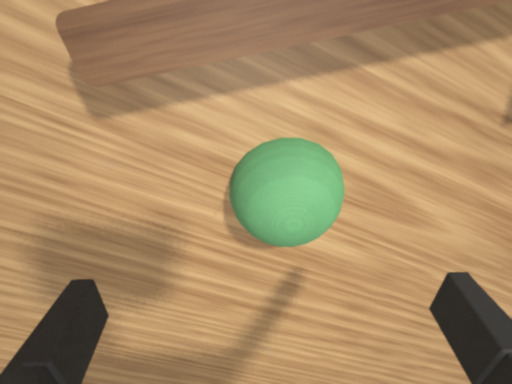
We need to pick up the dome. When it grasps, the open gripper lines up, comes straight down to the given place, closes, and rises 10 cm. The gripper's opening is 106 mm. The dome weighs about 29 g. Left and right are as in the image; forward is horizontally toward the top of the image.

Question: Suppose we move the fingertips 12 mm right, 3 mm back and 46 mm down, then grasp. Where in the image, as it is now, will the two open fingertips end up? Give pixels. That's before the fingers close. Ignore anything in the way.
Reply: [170, 212] and [408, 210]

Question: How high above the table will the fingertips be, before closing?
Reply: 21 mm

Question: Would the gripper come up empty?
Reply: Yes.
